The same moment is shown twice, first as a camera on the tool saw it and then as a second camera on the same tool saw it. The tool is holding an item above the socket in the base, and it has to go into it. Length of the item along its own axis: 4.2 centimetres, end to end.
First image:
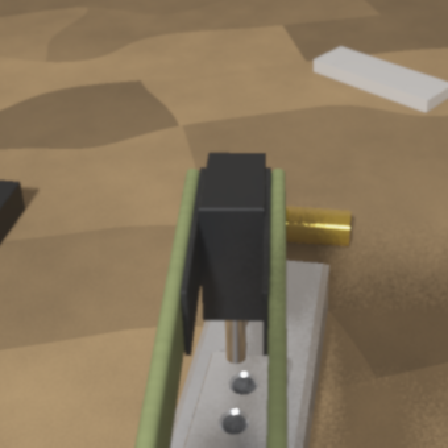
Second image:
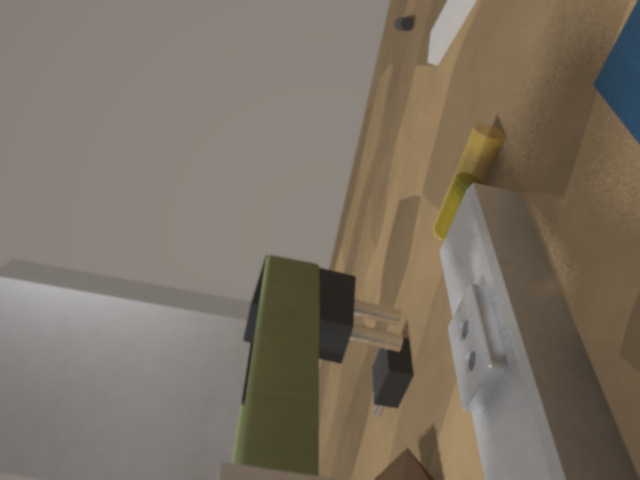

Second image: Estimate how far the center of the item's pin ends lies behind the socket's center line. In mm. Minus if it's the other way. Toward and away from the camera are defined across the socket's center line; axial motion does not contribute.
0.6
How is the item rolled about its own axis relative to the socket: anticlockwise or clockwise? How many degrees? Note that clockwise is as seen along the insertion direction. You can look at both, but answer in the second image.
8.3° anticlockwise
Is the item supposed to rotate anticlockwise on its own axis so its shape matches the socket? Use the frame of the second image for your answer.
No
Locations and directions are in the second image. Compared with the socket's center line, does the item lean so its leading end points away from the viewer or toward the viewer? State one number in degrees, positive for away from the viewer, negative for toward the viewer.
-3.5
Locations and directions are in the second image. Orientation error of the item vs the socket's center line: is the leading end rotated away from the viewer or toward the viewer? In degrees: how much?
3.5° toward
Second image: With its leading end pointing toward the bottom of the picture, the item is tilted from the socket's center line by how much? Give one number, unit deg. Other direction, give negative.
3.0
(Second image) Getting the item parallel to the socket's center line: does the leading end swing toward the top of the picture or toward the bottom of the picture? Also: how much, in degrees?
3.0° up
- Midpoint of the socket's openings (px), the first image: (239,402)
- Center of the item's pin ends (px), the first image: (237,339)
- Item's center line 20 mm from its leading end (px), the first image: (236,267)
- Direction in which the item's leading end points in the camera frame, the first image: [-0.01, 0.91, 0.42]
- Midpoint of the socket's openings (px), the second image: (466,344)
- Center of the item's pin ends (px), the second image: (399,330)
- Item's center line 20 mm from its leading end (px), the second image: (331,314)
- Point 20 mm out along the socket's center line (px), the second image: (399,332)
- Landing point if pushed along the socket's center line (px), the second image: (466,342)
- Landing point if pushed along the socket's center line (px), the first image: (239,399)
